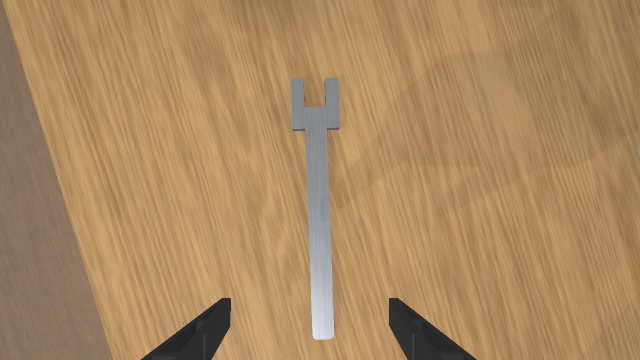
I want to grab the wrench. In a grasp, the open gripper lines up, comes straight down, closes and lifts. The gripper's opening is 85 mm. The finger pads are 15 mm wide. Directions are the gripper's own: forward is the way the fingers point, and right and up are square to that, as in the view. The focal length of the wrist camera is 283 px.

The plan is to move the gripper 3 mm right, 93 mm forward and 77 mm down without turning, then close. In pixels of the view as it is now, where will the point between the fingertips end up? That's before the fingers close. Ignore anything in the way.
[313, 352]

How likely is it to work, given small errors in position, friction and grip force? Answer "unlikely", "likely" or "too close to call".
unlikely

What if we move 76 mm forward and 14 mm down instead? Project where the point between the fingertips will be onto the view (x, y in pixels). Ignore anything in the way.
[310, 285]

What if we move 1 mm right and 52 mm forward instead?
[312, 278]
